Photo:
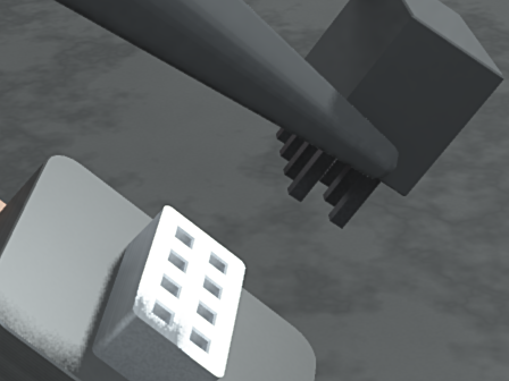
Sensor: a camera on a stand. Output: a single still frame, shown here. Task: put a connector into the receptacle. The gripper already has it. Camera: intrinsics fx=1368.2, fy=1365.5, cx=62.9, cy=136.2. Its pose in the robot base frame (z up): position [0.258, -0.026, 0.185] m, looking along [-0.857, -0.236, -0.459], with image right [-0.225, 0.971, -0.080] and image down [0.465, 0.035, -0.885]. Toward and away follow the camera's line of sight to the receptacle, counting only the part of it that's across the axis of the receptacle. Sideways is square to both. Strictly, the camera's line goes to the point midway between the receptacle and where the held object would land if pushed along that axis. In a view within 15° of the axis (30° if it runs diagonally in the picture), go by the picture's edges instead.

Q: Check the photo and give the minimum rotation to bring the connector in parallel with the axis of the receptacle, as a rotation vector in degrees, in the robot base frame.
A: [-4, 8, -7]
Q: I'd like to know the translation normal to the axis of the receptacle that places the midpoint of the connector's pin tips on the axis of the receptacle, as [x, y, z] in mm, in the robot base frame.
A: [0.0, -0.2, 0.2]
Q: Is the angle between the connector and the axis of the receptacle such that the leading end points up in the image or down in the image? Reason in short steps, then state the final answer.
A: Leading end at (307, 179)
30 mm back along its center line: (421, 36)
If it were straight, that would be at (435, 56)
The difference has a component of 24.7 px up in the image
At about 6.44 px/mm, that's 24.7 / 6.44 = 3.8 mm
Its rear end leans asin(3.8 / 30) = 7° that way, so its leading end points down in the image
Final answer: down
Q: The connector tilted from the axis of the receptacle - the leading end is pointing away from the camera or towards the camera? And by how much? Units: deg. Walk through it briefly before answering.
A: If it were straight, the connector would be seen about 66° from end-on
It's seen about 75° from end-on
Its rear end leans 75 - 66 = 9° away from the camera, so its leading end points towards the camera
Final answer: towards, 9°
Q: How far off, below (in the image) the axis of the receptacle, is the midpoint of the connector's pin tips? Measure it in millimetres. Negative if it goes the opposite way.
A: 0.3
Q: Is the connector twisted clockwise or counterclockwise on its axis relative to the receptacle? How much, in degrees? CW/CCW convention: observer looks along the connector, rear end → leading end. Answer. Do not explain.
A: counterclockwise, 3°
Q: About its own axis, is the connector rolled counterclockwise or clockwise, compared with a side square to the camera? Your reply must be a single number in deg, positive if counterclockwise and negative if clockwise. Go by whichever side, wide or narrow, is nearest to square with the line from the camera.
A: 18
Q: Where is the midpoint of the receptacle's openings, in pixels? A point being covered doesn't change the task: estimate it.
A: (192, 286)
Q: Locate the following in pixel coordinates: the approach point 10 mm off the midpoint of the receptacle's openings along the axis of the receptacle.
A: (228, 252)
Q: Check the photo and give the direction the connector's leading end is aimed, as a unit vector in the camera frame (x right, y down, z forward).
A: [-0.54, 0.77, 0.34]
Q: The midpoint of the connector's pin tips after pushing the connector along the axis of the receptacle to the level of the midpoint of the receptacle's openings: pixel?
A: (193, 287)
